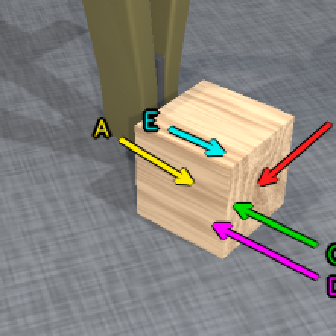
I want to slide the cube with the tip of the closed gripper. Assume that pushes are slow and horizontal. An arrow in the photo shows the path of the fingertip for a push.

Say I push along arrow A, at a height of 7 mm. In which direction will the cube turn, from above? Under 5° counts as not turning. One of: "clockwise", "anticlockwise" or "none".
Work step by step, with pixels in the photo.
The push goes from (121, 140) to (190, 182).
In the photo, it goes mostly right.
The center of mass is at (213, 166). Projected to the push's height, it's at (211, 195).
The push's line passes through the center of mass.
Pushing right, through the center of mass, slides it with almost no turn.
Answer: none
